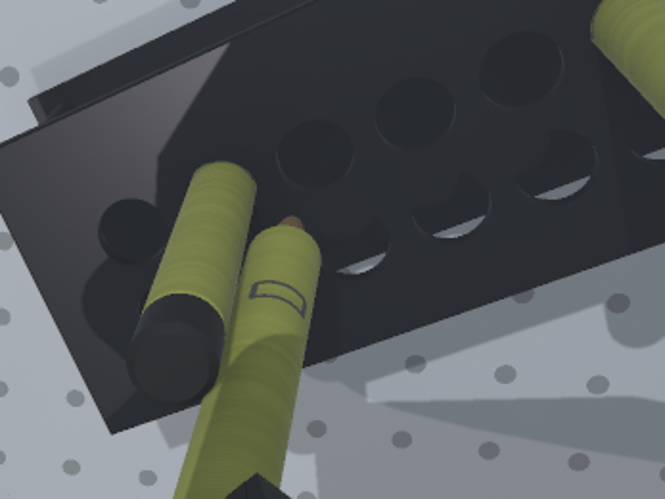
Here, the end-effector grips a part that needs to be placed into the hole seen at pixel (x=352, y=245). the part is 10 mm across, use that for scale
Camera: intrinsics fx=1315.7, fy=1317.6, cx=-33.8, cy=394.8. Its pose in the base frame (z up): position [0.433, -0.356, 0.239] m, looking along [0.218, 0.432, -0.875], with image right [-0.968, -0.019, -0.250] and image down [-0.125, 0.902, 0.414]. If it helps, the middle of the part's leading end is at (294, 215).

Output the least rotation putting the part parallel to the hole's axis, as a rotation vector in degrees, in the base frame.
[4, -3, 0]
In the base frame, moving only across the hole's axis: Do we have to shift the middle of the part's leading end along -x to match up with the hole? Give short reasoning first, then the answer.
Move right ≈ 8.6 mm, along [-1.00, -0.09, 0.00]
Move farther from the camera ≈ 5.2 mm, along [-0.09, 1.00, 0.00]
x: 8.6 × -1.0 + 5.2 × -0.09 = -9.1 mm
=> Yes
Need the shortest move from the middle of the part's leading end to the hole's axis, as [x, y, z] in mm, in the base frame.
[-9.0, 4.4, 0.0]
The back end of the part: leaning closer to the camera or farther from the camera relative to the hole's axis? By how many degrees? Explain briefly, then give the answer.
If it were straight, the part would be seen about 17° from end-on
It's seen about 22° from end-on
Its back end leans 22 - 17 = 5° farther from the camera, so its leading end points closer to the camera
=> Farther, 5°
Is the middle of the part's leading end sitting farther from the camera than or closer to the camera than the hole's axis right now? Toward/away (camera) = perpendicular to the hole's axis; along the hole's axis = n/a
Closer
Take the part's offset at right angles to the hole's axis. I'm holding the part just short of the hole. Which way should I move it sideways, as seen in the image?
Right.
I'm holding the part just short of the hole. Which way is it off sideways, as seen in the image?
Left.
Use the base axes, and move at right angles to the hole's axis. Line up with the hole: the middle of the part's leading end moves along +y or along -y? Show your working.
Move right ≈ 8.6 mm, along [-1.00, -0.09, 0.00]
Move farther from the camera ≈ 5.2 mm, along [-0.09, 1.00, 0.00]
y: 8.6 × -0.09 + 5.2 × 1.0 = 4.4 mm
=> +y
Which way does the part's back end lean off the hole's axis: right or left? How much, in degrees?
Left, 3°
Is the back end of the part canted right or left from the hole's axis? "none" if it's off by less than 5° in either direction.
none
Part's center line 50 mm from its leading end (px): (256, 370)
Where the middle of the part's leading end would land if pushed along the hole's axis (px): (294, 211)
